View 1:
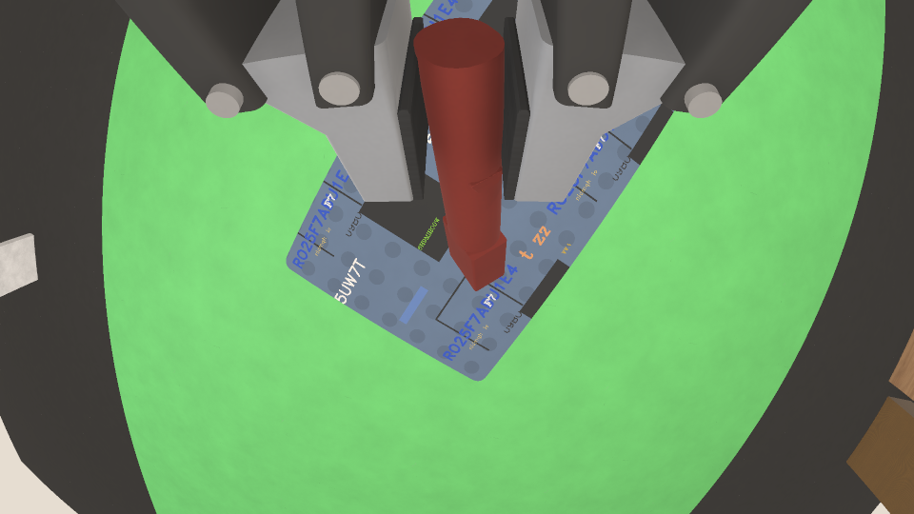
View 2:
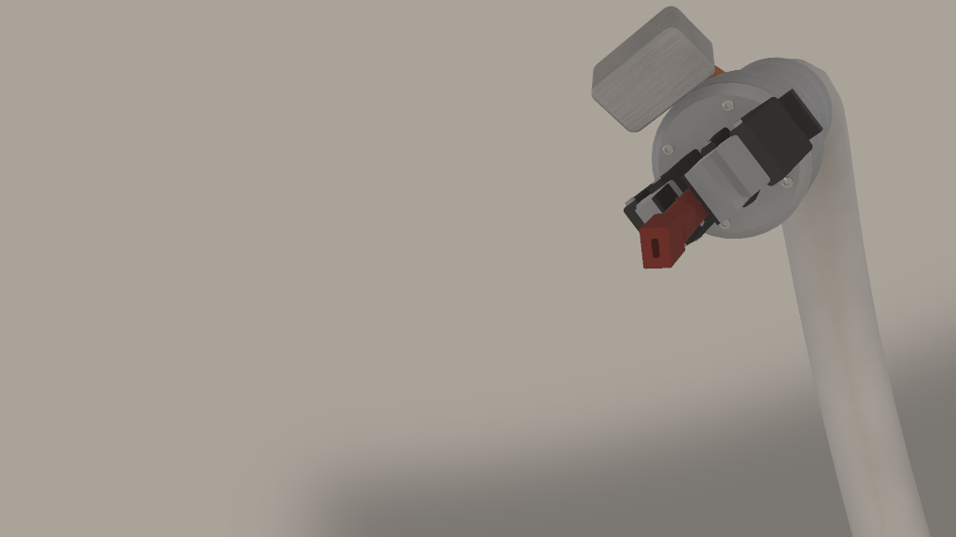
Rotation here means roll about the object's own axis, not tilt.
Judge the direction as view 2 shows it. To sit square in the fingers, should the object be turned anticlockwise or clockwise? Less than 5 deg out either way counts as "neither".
Anticlockwise
